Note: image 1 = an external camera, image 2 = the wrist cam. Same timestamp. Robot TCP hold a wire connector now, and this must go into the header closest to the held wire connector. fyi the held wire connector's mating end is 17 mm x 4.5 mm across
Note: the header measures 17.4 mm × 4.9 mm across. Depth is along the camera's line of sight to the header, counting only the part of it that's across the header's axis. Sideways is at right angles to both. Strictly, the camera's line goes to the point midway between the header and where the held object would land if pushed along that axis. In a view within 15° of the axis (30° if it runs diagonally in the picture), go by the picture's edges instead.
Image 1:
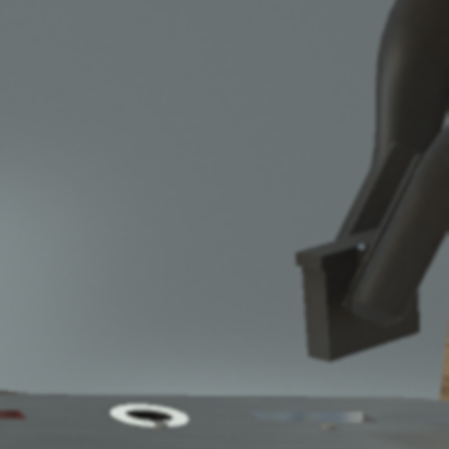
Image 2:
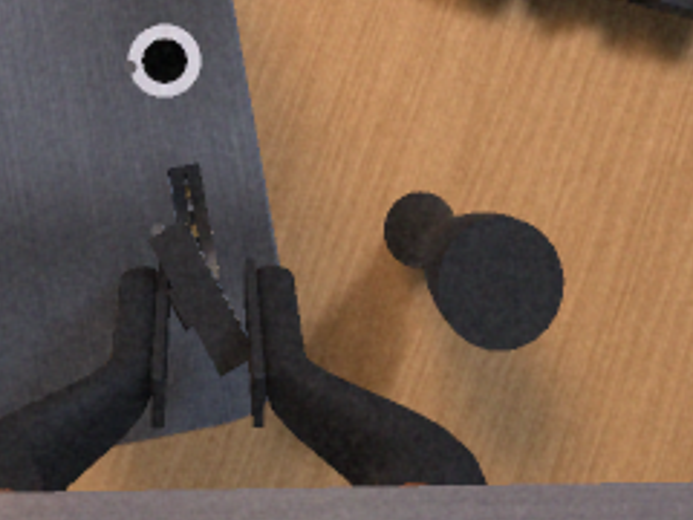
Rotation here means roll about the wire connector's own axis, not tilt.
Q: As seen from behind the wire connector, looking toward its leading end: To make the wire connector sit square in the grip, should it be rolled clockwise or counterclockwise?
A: clockwise

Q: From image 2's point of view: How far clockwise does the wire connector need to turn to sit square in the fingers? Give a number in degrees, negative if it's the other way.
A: 29

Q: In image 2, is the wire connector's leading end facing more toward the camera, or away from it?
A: away
